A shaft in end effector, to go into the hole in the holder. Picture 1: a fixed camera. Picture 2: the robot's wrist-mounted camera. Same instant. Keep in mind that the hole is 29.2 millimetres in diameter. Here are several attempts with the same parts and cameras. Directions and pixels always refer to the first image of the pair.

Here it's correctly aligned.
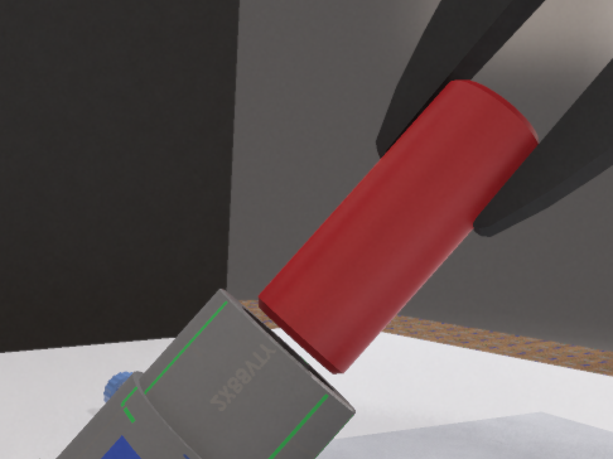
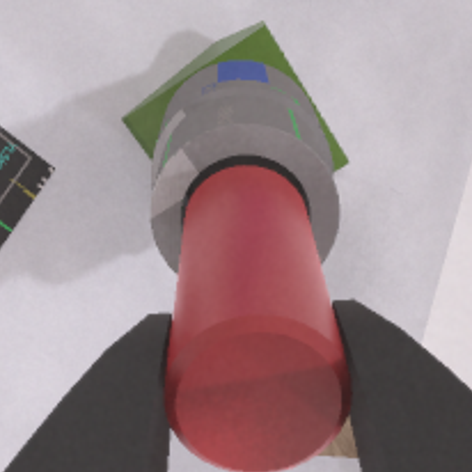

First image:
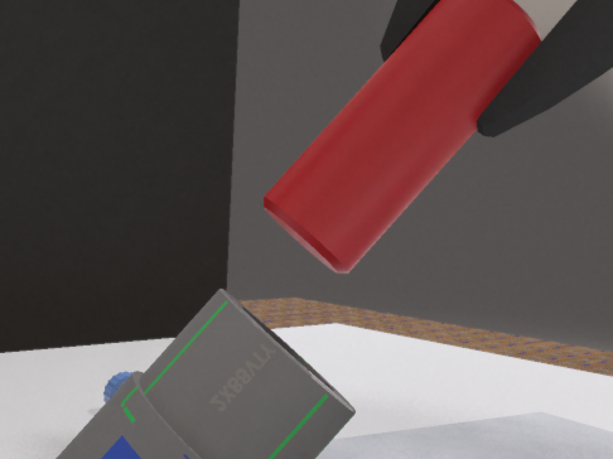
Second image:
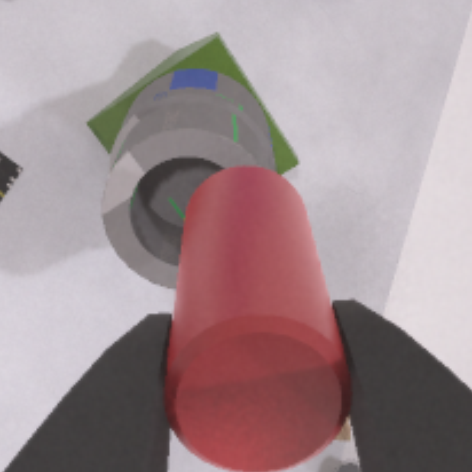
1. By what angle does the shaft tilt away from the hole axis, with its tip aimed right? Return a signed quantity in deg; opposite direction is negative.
0.0
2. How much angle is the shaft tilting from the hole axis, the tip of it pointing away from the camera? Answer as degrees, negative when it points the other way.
0.0
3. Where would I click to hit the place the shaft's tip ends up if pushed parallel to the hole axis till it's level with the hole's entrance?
(241, 306)
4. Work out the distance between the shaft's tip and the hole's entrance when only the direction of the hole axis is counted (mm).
21.1

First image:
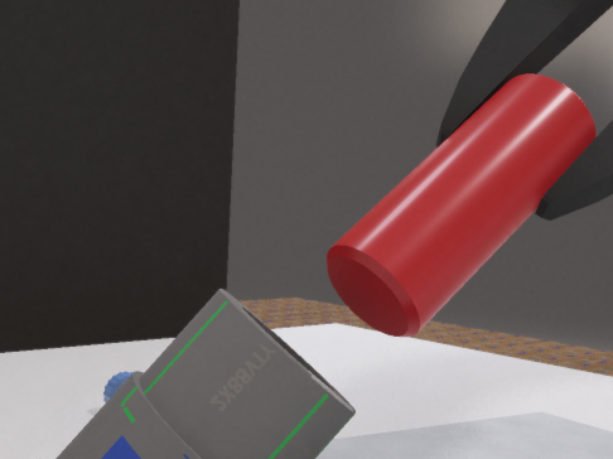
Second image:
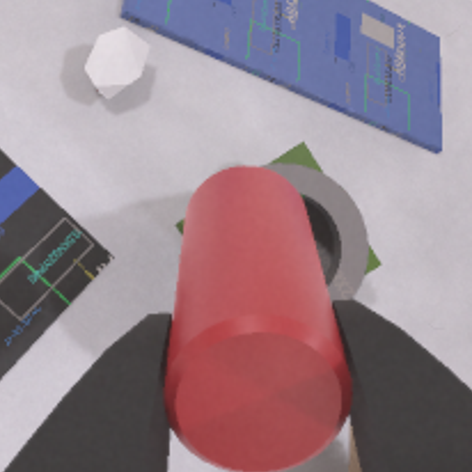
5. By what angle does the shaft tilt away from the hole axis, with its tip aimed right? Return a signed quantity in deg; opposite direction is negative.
-3.5
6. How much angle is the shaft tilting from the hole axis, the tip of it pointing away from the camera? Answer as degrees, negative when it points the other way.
-20.9
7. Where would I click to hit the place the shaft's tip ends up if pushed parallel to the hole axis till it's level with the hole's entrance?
(304, 366)
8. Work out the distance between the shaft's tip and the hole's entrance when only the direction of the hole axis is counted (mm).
20.9
